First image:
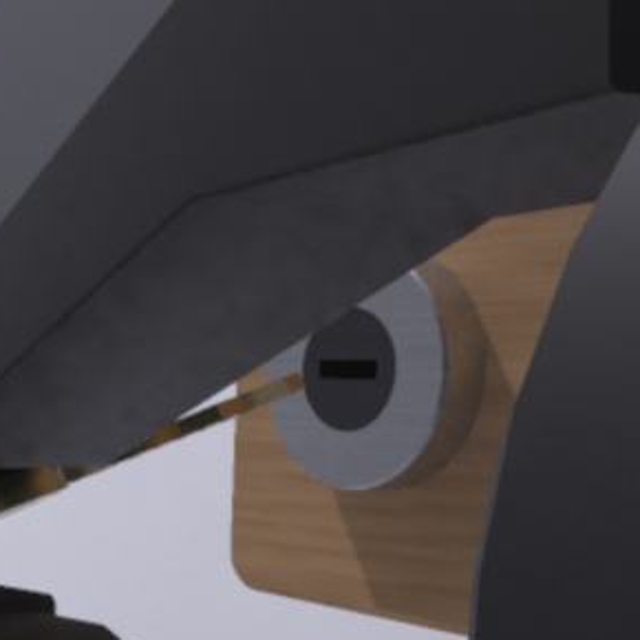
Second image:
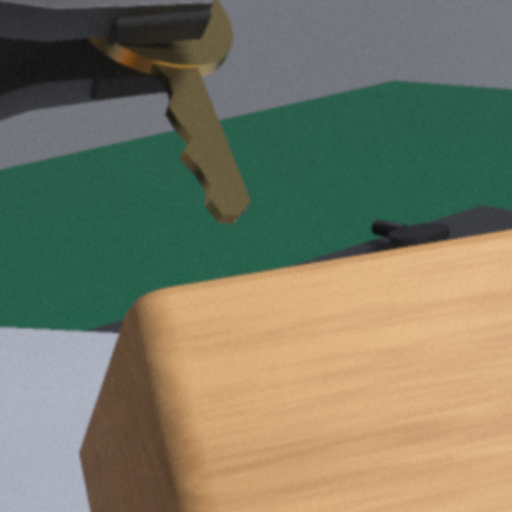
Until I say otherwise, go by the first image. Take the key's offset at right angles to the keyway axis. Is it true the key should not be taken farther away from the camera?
No

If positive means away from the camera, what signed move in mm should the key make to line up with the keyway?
+11 mm

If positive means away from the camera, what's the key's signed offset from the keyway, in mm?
-11 mm

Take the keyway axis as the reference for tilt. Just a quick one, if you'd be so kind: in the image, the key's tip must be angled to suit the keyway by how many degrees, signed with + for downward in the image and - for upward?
+19°

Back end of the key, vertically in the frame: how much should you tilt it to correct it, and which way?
19°, up

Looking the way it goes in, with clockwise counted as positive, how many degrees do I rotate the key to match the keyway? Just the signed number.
+18

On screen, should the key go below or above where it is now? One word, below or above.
above
